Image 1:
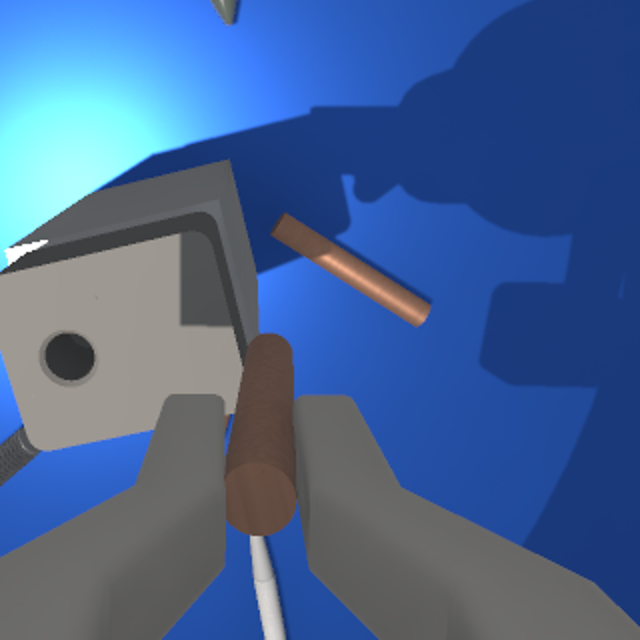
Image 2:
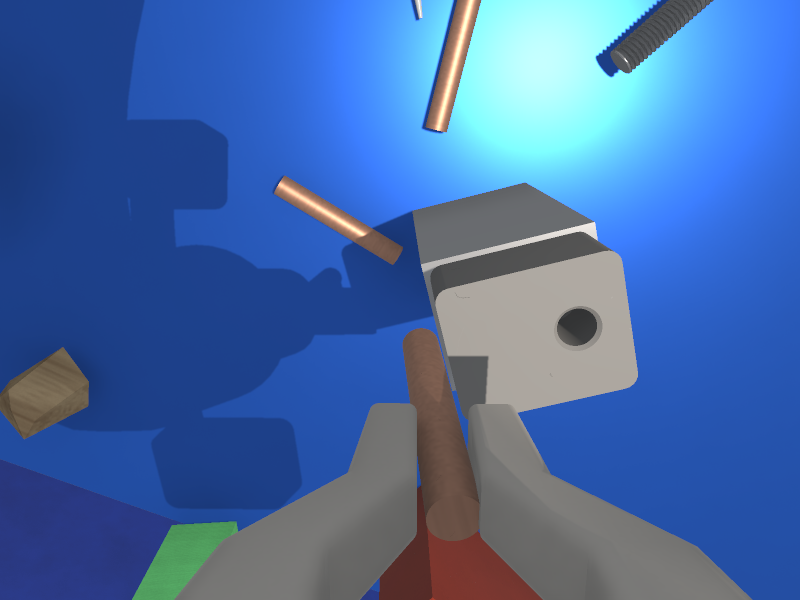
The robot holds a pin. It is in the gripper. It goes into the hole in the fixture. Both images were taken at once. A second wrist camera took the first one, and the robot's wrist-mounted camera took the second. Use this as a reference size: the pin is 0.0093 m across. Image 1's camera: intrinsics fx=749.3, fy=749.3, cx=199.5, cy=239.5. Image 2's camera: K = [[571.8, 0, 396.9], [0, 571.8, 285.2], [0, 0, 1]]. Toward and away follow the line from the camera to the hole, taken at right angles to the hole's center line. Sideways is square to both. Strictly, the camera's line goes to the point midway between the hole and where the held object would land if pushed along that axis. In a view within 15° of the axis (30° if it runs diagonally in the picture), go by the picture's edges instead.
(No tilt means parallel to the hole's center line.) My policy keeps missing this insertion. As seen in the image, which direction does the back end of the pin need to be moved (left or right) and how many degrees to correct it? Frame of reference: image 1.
Right, 4 degrees

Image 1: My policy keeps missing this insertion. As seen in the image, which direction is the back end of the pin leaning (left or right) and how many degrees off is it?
Left, 4 degrees

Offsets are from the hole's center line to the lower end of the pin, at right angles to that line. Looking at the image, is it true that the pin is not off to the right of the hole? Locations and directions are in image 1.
No

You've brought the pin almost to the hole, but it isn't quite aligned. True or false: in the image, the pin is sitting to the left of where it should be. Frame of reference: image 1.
False

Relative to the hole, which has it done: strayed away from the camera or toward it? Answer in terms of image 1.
toward

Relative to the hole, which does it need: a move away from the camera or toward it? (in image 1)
away

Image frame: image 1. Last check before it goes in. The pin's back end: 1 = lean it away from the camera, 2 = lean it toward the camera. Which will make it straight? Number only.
1

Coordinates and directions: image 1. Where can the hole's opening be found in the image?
[68, 358]

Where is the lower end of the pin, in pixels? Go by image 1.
[269, 355]

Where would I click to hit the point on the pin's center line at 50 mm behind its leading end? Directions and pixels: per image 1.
[260, 462]

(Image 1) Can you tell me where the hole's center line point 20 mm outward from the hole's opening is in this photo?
[42, 398]

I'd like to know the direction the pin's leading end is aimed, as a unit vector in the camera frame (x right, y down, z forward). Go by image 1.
[0.12, -0.13, 0.98]

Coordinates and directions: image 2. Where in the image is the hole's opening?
[578, 328]

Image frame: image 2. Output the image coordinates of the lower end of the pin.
[420, 344]

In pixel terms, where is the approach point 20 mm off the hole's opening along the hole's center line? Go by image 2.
[605, 361]

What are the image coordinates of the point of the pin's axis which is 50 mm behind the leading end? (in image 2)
[446, 474]

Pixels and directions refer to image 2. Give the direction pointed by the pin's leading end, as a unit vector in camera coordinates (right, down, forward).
[-0.05, -0.36, 0.93]

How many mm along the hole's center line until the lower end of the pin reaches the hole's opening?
3.2 mm

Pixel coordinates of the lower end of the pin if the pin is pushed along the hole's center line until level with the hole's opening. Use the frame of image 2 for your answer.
[419, 339]

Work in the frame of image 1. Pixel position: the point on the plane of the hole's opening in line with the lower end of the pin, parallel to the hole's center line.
[269, 349]

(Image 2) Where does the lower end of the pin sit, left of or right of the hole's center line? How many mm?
Left, 38.6 mm

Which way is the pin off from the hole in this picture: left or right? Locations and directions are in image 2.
left
